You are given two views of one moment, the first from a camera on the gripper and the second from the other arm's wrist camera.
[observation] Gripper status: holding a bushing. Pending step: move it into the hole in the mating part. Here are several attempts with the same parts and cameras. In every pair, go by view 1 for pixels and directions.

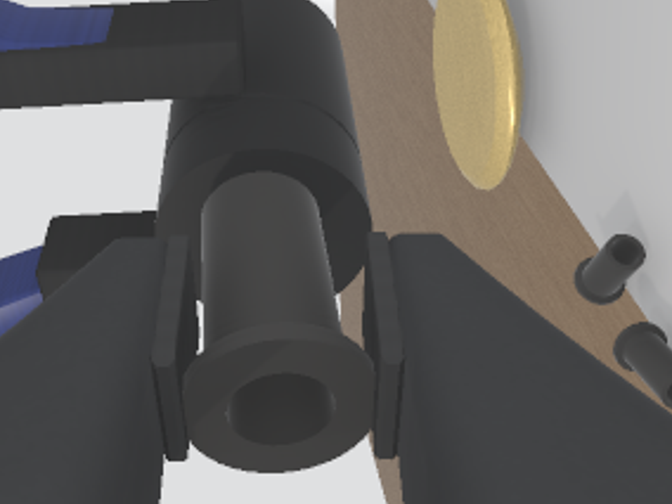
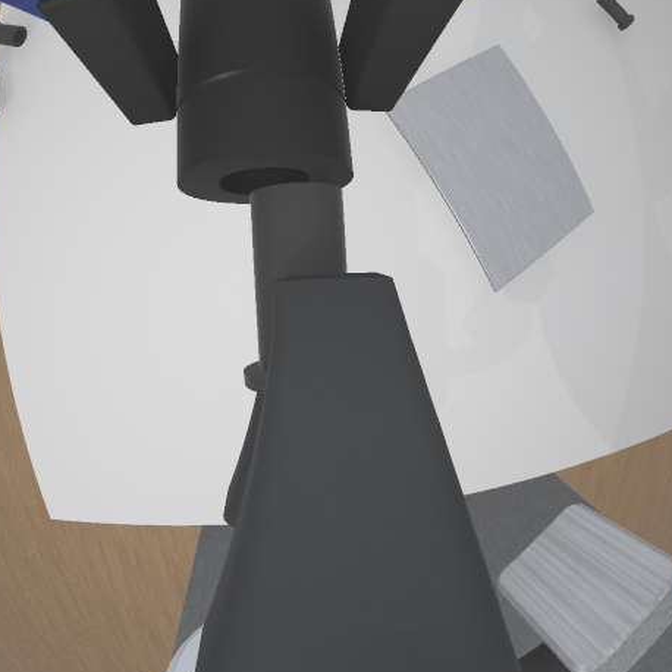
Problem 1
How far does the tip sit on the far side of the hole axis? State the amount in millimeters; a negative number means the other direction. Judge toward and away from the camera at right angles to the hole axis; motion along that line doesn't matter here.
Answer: -4.4
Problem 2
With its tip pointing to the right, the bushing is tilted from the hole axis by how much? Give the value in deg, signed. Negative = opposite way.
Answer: -3
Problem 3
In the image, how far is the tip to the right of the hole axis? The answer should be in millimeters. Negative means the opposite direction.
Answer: -0.4
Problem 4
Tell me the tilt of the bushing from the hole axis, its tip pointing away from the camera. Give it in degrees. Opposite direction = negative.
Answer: 0
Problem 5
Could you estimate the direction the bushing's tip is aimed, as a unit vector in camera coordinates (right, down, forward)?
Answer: [-0.08, -0.60, 0.80]

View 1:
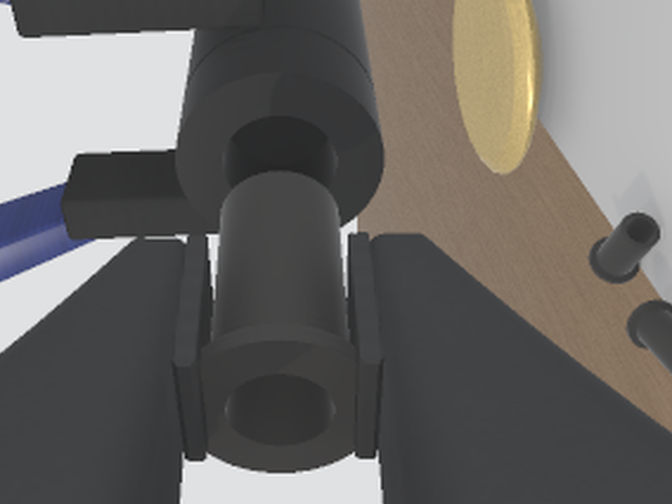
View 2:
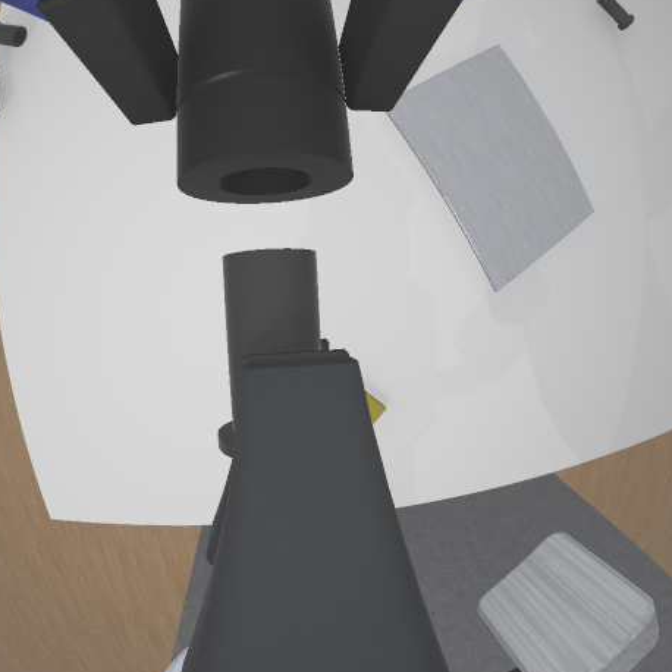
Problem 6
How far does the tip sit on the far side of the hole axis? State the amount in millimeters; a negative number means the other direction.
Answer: 0.0
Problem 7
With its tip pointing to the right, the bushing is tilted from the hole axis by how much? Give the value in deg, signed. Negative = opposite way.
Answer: 0
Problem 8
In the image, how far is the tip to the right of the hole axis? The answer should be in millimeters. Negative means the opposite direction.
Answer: 0.0
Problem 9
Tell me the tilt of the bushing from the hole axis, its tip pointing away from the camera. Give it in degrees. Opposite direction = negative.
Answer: 0
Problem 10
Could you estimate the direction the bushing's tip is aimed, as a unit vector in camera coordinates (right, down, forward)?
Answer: [0.01, -0.60, 0.80]
